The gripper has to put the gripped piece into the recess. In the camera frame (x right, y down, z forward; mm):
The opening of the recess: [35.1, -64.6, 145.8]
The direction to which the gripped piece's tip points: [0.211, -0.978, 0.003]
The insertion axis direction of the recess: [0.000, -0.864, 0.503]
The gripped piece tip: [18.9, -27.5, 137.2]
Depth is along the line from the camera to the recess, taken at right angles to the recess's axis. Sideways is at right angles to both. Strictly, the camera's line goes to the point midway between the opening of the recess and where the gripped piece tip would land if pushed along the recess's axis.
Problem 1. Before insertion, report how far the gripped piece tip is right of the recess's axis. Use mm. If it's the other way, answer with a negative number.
-18.5
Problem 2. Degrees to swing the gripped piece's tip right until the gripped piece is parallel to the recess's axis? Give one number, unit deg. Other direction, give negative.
-19
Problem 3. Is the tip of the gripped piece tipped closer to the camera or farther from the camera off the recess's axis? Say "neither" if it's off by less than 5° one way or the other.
Closer
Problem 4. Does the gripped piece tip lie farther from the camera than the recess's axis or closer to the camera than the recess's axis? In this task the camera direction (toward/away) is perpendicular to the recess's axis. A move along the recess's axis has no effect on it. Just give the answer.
Farther
